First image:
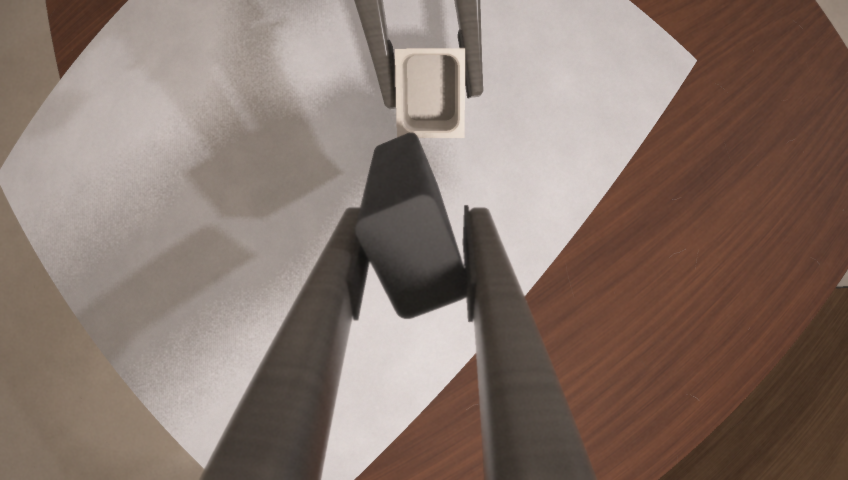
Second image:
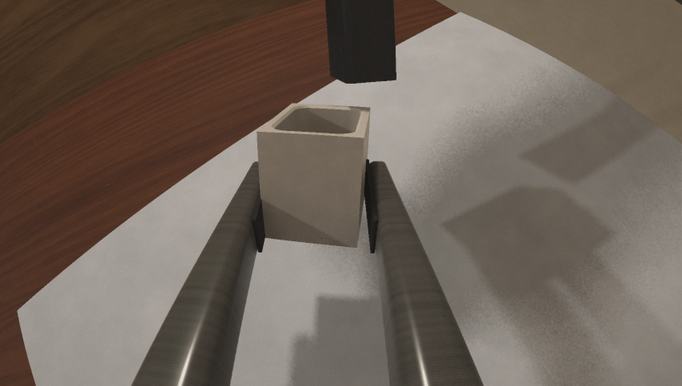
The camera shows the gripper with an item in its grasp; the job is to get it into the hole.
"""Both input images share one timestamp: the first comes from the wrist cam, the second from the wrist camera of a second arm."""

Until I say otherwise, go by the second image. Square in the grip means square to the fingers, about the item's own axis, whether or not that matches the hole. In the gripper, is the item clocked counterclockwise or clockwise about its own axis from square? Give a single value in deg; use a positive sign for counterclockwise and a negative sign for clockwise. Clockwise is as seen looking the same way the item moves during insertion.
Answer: +21.5
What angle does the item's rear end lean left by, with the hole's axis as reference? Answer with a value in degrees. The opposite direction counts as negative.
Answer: +5.1
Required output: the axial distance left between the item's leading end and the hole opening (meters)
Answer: 0.011 m
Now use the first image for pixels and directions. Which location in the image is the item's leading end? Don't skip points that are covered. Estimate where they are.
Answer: (406, 170)
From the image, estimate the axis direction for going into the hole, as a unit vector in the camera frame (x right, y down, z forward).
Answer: [0.04, -0.38, 0.92]
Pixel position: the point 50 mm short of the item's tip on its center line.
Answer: (409, 202)
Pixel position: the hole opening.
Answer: (430, 93)
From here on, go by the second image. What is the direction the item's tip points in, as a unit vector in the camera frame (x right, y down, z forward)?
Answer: [0.06, 0.91, 0.42]
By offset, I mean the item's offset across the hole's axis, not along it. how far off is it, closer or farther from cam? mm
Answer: farther, 35 mm
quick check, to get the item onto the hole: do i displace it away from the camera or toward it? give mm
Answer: toward the camera, 35 mm
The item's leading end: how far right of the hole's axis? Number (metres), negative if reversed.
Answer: +0.015
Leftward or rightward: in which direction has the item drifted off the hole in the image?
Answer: Rightward
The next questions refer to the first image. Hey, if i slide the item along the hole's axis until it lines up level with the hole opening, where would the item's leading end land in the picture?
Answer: (408, 164)
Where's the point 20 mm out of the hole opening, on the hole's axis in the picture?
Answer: (429, 97)
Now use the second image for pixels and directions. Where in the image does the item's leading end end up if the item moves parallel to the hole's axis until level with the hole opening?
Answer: (360, 100)
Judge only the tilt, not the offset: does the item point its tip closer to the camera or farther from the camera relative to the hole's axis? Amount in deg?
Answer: farther, 0.4°
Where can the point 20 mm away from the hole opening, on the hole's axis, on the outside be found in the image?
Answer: (322, 62)
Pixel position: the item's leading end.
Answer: (361, 77)
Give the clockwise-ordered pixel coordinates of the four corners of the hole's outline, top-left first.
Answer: (269, 129), (297, 105), (362, 108), (353, 134)
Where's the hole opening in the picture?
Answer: (321, 117)
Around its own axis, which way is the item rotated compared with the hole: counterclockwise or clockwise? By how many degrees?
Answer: counterclockwise, 21.4°
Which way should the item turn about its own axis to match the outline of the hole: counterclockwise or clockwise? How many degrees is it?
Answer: clockwise, 21.4°
